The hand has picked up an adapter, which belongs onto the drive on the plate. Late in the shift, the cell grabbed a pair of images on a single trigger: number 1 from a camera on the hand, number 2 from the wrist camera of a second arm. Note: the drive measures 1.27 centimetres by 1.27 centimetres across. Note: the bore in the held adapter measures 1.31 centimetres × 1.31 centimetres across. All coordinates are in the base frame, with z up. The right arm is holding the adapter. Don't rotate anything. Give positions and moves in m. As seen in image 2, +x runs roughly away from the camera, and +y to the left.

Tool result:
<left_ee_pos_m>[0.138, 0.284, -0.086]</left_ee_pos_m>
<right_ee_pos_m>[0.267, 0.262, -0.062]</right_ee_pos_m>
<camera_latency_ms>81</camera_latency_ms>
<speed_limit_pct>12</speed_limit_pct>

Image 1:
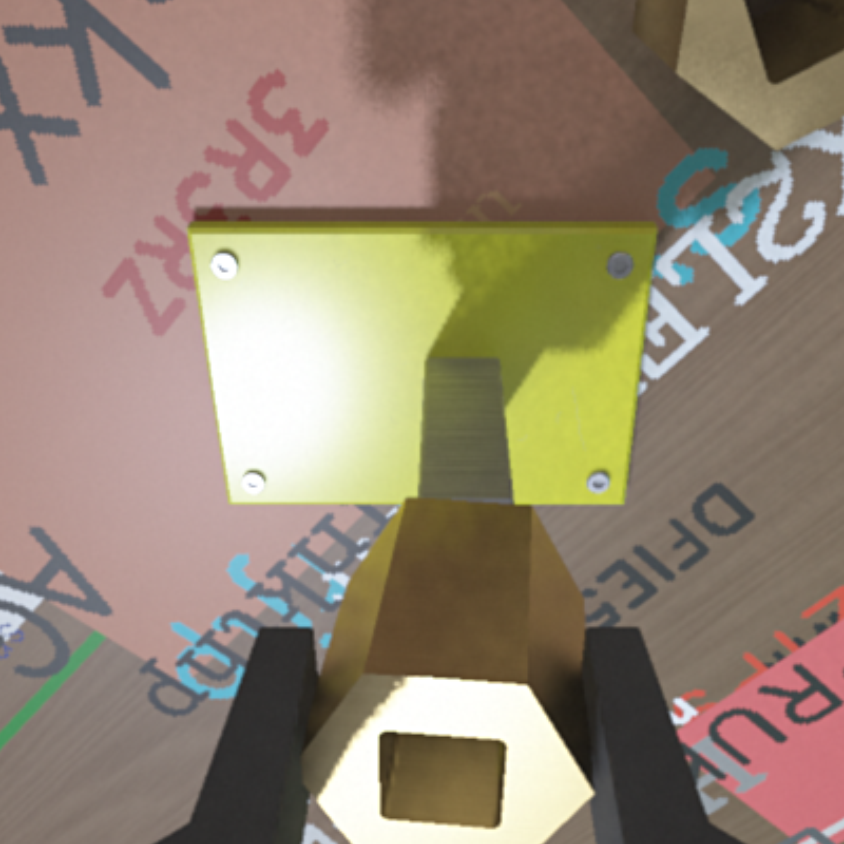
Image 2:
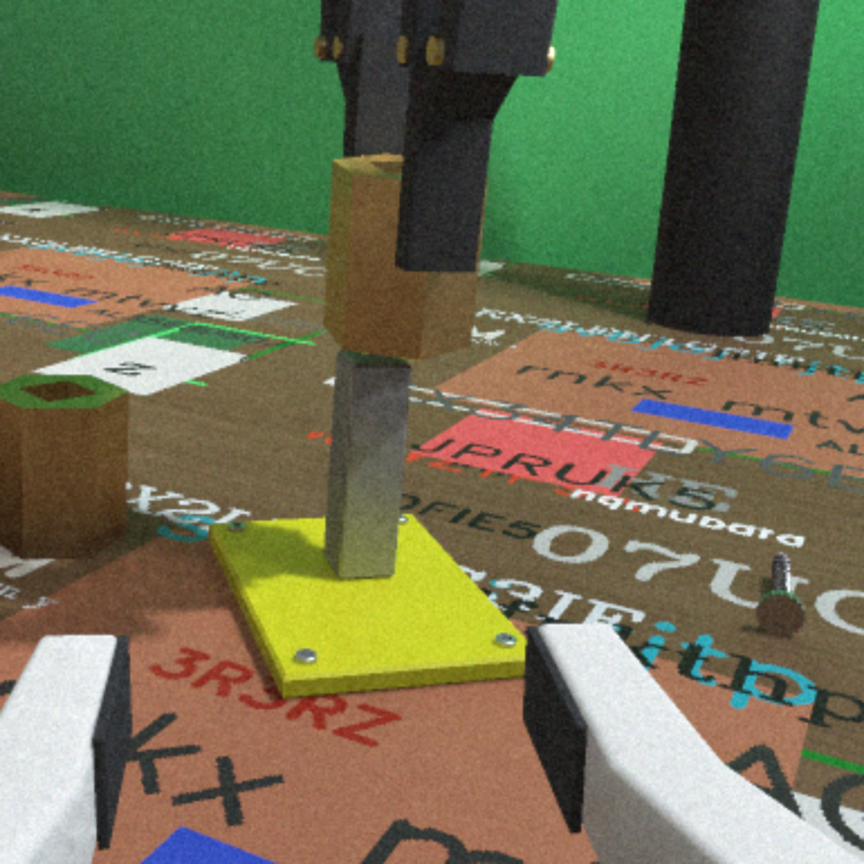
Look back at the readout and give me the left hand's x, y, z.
[0.138, 0.284, -0.086]
